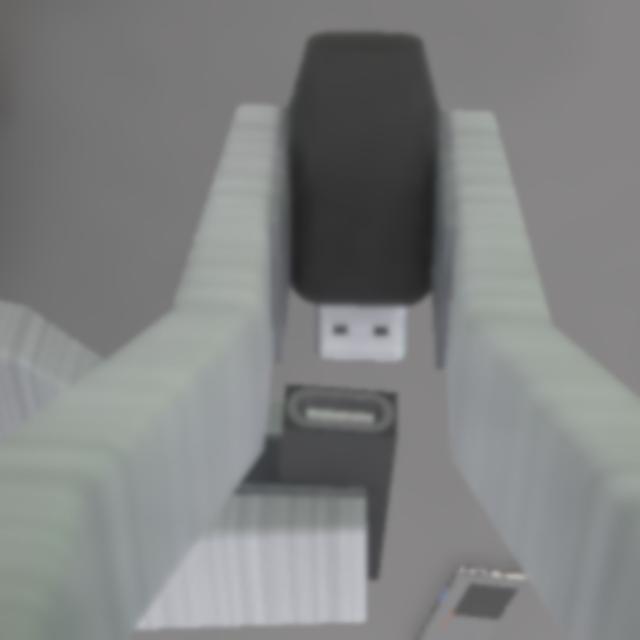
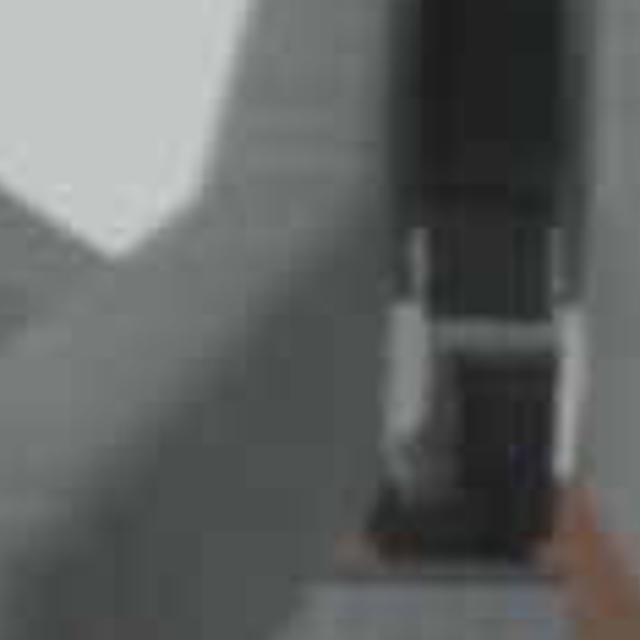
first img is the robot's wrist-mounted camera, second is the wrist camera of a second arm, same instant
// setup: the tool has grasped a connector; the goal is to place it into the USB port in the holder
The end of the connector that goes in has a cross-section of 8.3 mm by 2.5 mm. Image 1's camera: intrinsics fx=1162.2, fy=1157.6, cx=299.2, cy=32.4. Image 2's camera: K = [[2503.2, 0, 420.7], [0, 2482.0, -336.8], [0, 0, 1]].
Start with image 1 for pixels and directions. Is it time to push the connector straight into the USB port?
No. Tilt the connector's rear end 4° right and 11° closer to the camera, pivoting on its leading end. Move the connector 1.4 mm left and 3.8 mm farther from the camera. Then slide it straight in.

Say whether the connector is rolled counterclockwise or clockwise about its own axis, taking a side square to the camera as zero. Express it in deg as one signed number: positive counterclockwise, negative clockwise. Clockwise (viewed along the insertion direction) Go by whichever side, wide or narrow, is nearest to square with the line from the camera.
0
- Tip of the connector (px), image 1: [360, 353]
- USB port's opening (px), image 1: [340, 409]
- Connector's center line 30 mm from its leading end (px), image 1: [364, 50]
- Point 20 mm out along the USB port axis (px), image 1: [354, 261]
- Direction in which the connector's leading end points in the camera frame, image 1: [0.01, 0.94, 0.35]
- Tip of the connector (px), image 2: [406, 367]
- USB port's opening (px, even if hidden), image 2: [489, 221]
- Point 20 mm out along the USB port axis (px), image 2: [484, 484]
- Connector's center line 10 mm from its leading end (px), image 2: [444, 498]
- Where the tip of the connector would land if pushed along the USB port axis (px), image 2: [404, 199]
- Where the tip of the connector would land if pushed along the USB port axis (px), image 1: [351, 442]
